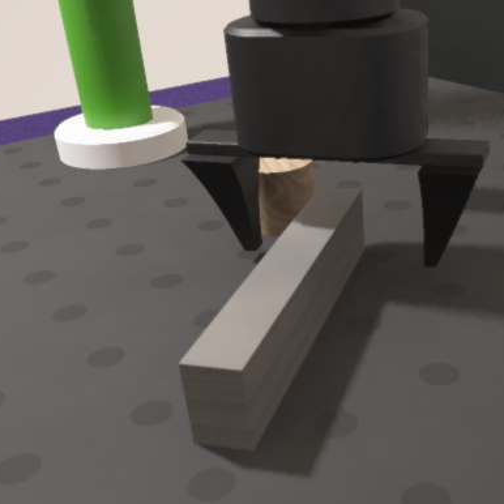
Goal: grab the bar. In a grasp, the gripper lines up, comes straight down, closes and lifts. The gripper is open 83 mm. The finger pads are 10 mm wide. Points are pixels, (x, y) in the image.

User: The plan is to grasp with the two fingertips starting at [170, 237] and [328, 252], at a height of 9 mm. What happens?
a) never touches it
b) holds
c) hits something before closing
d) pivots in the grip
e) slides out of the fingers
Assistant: c
